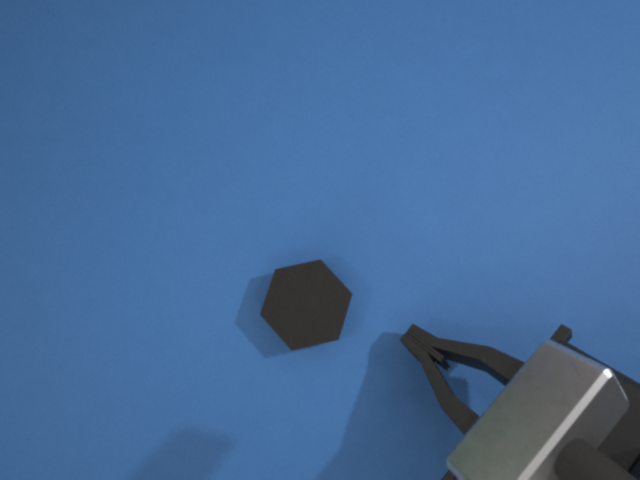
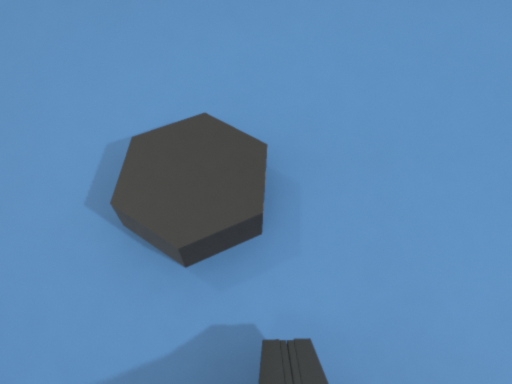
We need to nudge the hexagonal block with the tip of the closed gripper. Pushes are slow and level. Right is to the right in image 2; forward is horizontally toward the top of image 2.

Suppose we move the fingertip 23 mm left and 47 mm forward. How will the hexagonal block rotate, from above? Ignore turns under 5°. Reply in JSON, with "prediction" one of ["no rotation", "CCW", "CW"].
{"prediction": "no rotation"}

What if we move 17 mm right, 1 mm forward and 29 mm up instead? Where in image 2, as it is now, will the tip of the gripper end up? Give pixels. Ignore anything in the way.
[371, 340]
